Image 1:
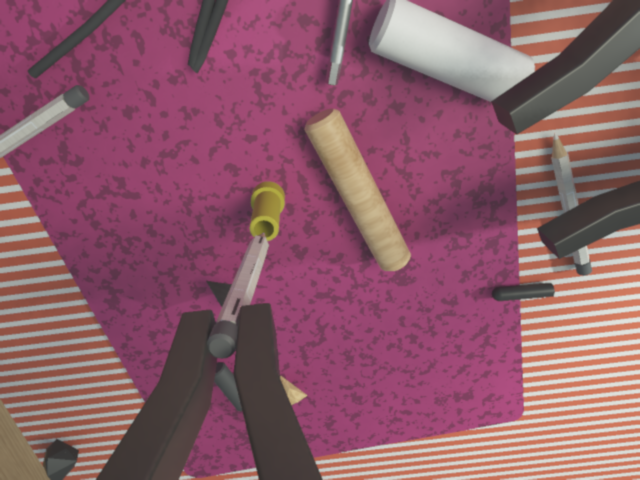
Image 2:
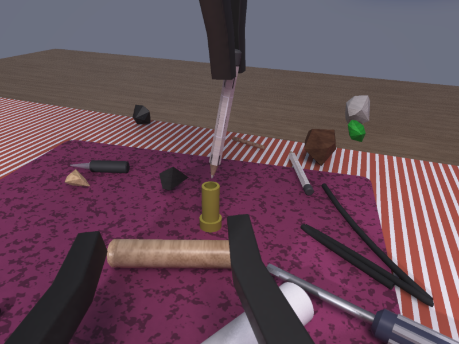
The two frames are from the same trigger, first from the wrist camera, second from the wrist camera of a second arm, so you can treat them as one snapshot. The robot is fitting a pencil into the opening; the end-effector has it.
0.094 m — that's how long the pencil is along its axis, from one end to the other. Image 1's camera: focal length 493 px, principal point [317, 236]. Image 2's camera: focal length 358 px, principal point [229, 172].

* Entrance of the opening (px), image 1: [264, 229]
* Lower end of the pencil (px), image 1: [263, 233]
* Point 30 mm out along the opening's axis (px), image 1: [259, 262]
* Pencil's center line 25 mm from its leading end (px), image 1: [255, 254]
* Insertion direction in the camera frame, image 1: [-0.03, -0.49, 0.87]
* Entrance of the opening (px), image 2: [210, 185]
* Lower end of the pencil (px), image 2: [211, 178]
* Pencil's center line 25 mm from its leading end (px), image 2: [217, 148]
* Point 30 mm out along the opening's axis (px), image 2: [210, 149]
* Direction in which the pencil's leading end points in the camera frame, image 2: [-0.18, 0.87, 0.46]
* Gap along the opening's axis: 6.6 mm
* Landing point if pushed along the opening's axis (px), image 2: [211, 185]
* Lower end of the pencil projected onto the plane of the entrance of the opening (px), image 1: [264, 227]
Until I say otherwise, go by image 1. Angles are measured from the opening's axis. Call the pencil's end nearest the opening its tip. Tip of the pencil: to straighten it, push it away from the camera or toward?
Toward
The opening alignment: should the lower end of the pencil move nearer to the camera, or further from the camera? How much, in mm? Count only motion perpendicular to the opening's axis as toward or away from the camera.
1.2 mm further
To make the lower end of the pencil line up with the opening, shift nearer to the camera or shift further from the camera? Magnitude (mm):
1.2 mm further
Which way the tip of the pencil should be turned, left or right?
It should be turned to the left.
